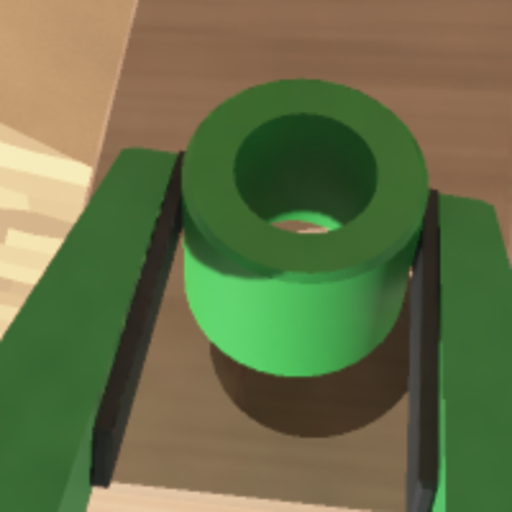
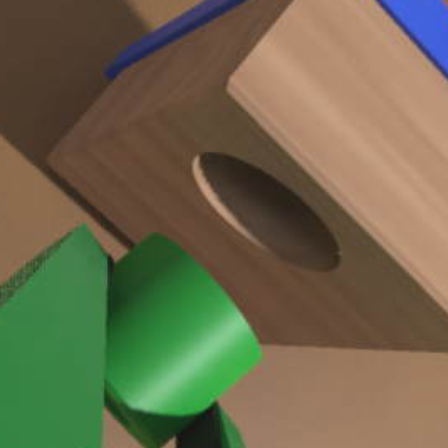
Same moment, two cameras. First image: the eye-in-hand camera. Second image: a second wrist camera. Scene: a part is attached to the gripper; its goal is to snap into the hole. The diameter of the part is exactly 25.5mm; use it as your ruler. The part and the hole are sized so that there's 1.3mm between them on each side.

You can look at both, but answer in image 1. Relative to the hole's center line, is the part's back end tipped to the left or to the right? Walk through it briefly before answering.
Leading end at (295, 274)
20 mm back along its center line: (305, 177)
If it were straight, that would be at (267, 195)
The difference has a component of 42.0 px to the right
At about 9.73 px/mm, that's 42.0 / 9.73 = 4.3 mm
Its back end leans asin(4.3 / 20) = 12° that way, so its leading end points to the left
Answer: Right

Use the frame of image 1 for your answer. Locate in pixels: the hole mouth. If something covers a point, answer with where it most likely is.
(317, 328)

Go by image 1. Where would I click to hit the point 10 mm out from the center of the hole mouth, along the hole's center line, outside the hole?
(307, 297)

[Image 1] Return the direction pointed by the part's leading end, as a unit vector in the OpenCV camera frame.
[-0.04, 0.61, 0.79]

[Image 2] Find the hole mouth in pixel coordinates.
(265, 214)

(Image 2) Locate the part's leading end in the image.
(205, 297)

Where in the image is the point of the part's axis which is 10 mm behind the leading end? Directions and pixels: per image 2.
(155, 340)

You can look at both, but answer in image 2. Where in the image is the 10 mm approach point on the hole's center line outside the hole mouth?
(228, 262)

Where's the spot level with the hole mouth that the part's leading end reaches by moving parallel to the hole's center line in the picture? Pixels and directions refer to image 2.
(267, 215)

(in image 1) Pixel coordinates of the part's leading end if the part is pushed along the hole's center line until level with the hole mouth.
(314, 328)
